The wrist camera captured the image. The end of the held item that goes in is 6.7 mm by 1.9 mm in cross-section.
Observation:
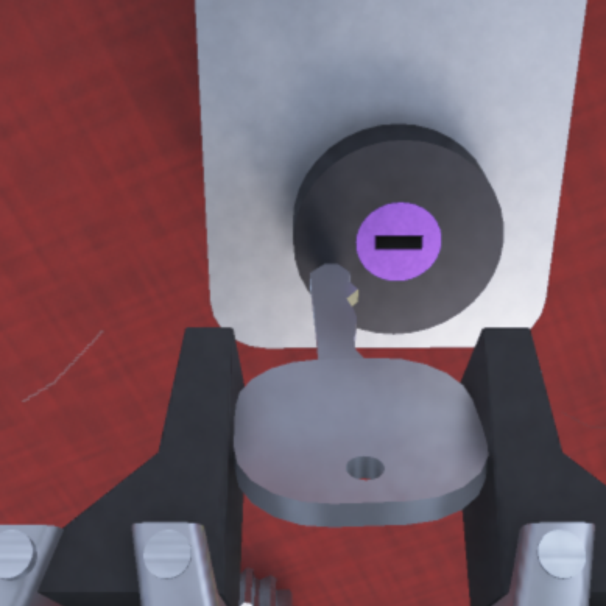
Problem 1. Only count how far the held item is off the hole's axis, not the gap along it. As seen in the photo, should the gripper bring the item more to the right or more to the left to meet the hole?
It should bring it more to the right.
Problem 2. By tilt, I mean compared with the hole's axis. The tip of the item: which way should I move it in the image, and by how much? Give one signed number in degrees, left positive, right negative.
-2°
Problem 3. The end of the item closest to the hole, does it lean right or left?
It leans left.
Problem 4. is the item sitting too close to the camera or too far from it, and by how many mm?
too far from the camera, 2.5 mm
